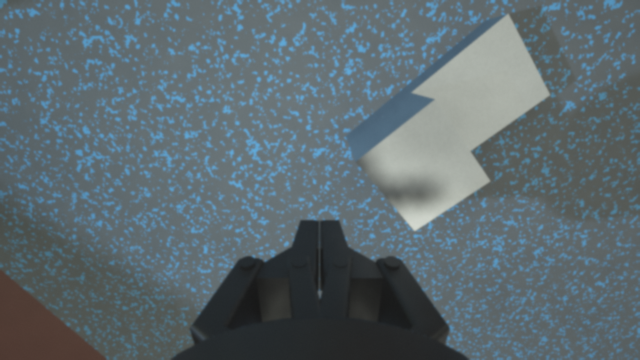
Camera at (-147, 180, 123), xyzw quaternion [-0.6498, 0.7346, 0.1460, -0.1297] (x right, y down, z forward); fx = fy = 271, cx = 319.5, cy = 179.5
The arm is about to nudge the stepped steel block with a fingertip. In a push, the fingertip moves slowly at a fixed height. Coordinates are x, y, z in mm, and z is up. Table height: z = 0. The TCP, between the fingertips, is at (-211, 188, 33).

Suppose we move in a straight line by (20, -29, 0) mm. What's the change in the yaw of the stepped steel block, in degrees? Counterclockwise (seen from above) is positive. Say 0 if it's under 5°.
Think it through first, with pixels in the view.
The push goes from (319, 240) to (393, 186).
In the view, it goes mostly right.
The center of mass is at (428, 134). Projected to the push's height, it's at (448, 146).
The push's line passes through the center of mass.
Pushing right, through the center of mass, slides it with almost no turn.
Answer: 0

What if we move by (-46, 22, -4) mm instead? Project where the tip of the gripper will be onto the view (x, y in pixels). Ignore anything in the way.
(286, 319)

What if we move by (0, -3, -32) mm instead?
(324, 203)

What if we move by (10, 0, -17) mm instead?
(317, 199)

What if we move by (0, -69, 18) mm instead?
(531, 252)

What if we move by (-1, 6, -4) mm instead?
(305, 238)
